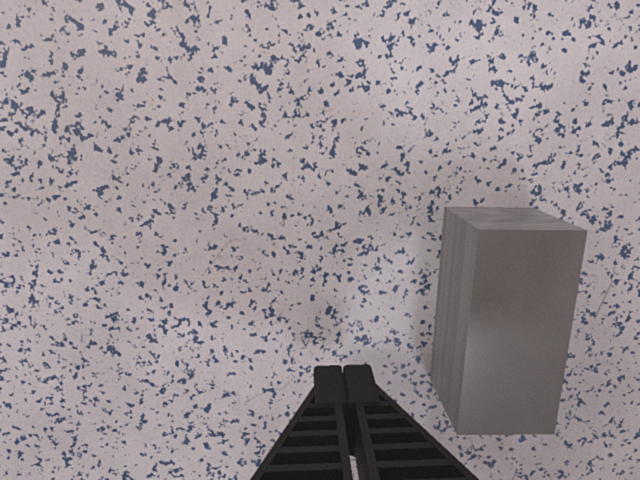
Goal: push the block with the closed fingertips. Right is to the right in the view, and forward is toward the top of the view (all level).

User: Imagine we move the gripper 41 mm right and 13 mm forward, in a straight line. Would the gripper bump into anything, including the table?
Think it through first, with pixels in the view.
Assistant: Path of the gripper's tip: (342, 390) to (497, 343)
Height above the table: 22 mm to 22 mm
After 22 mm, a finger hits the block at (460, 400).
Answer: Yes
